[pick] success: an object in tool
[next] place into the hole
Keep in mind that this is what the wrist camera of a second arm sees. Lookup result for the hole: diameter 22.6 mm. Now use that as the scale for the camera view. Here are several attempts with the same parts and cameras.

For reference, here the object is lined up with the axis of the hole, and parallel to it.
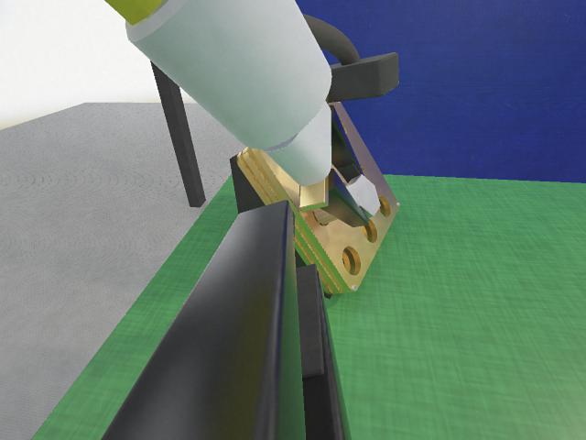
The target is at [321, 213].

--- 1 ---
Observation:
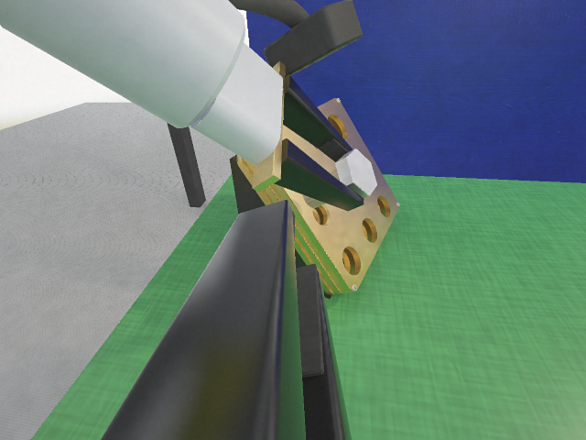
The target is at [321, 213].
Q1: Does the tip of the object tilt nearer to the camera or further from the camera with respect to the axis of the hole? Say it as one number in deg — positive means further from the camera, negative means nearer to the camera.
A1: 0.0
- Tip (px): [311, 196]

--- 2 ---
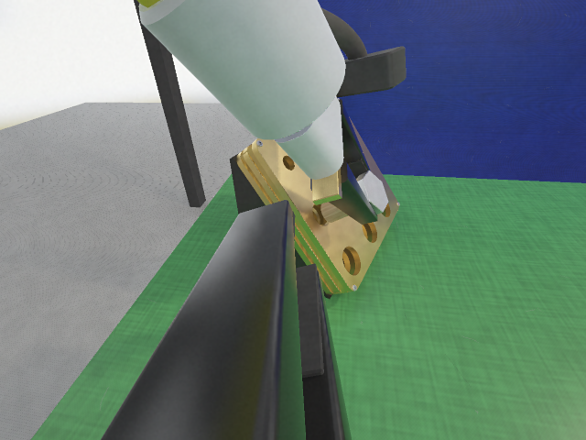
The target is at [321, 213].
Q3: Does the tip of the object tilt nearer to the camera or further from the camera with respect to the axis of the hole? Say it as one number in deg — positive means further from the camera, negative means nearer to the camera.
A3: -1.3
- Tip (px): [328, 212]

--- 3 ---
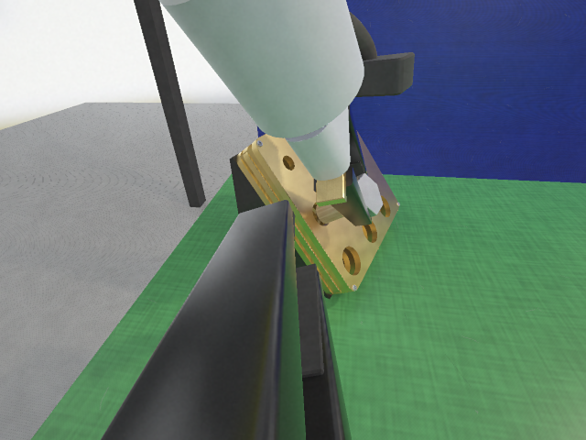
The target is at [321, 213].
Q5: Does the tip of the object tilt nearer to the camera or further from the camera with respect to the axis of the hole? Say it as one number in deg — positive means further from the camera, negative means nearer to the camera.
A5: -1.0
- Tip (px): [323, 213]
